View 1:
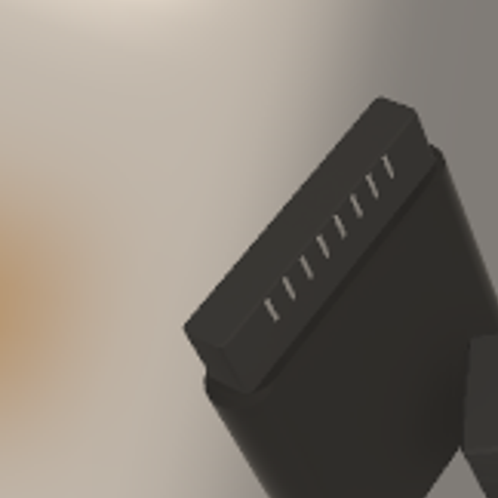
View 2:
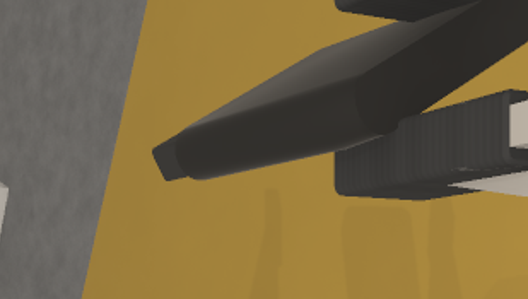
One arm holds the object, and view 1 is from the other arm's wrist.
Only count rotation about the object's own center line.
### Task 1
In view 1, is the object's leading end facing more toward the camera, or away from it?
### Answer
toward

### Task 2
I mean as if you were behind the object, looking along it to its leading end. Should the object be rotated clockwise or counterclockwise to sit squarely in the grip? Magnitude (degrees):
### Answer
clockwise, 31°

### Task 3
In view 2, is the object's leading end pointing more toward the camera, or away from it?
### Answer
away
